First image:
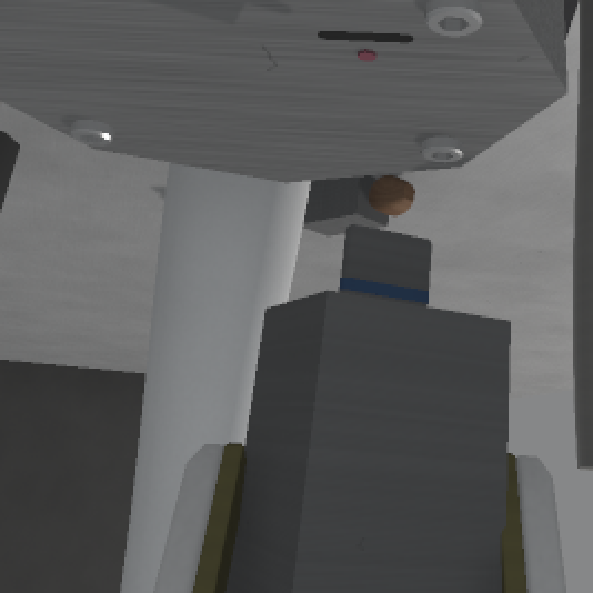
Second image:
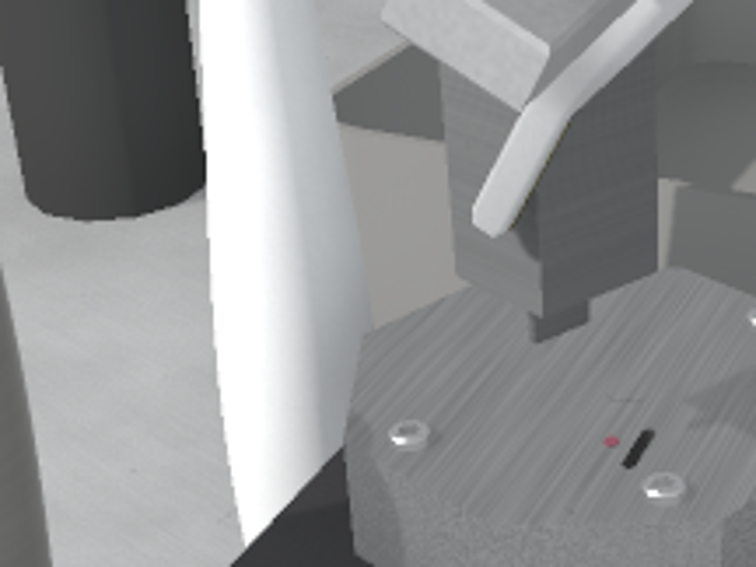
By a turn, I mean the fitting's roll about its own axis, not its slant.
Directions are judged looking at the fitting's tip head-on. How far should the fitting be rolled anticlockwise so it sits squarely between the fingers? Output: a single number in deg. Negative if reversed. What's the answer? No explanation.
-28
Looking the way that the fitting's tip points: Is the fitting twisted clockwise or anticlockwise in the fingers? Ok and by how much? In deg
Clockwise, 28°
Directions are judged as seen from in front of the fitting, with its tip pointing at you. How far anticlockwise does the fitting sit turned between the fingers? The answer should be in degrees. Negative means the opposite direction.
28
